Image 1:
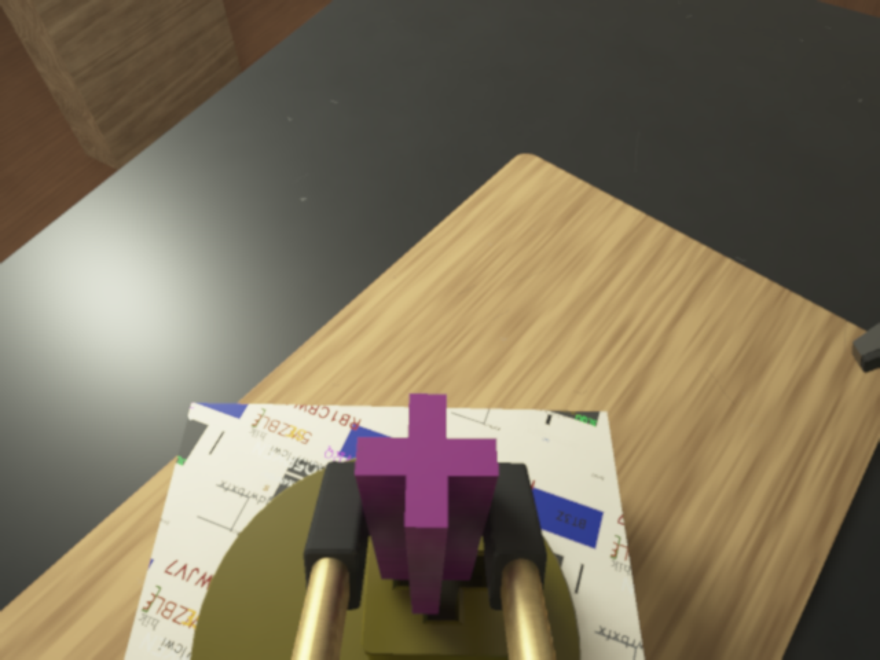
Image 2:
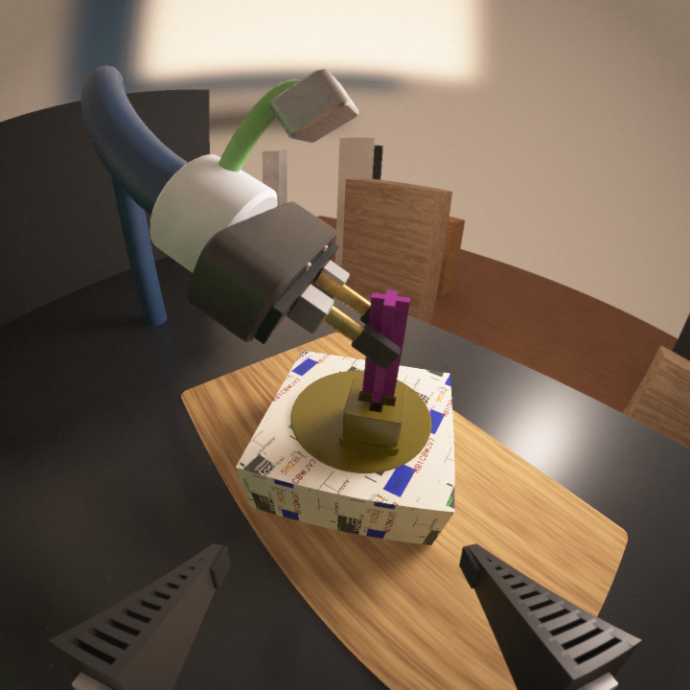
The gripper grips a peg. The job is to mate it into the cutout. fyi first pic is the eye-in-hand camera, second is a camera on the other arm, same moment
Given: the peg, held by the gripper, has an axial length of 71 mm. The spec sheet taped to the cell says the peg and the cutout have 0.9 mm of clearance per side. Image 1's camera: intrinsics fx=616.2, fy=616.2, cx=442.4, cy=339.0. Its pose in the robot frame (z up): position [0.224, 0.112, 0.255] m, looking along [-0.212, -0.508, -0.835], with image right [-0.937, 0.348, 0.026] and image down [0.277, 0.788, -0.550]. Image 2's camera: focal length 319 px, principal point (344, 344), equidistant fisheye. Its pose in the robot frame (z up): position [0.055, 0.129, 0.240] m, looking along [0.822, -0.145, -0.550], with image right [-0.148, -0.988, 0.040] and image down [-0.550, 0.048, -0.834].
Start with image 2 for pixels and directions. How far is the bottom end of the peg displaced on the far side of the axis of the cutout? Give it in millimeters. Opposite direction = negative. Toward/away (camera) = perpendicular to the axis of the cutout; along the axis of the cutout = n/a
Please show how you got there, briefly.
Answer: Image 2: bottom at (378, 391), cutout at (377, 398)
Image 1: bottom at (425, 566), cutout at (443, 569)
Let g be the gap along the axis, d the offset away from image 2's camera, and s the offset to the right in image 2
s ≈ 0.3 mm
In image 2 it looks 4.7 mm out along the axis: 0.74 g + 0.68 d = 4.7
In image 1 it looks -4.6 mm across the axis (right is positive): -0.99 d - 0.15 s = -4.6
Solving: g = 2.1 mm, d = 4.6 mm
So: 4.6

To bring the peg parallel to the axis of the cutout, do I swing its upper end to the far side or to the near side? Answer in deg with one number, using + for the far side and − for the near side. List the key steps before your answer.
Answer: Bottom at (378, 391)
50 mm back along its center line: (386, 328)
If it were straight, that would be at (386, 328)
The difference has a component of 0.0 px to the far side
At about 0.84 px/mm, that's 0.0 / 0.84 = 0.0 mm
Its upper end leans asin(0.0 / 50) = 0° that way
So: 0
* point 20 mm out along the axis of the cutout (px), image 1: (446, 548)
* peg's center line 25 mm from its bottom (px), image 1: (426, 538)
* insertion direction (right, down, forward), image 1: [-0.03, 0.55, 0.83]
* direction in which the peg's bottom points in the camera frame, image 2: [-0.04, 0.83, 0.55]
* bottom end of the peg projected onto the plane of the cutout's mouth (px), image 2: (378, 394)
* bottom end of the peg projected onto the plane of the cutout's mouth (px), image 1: (425, 568)
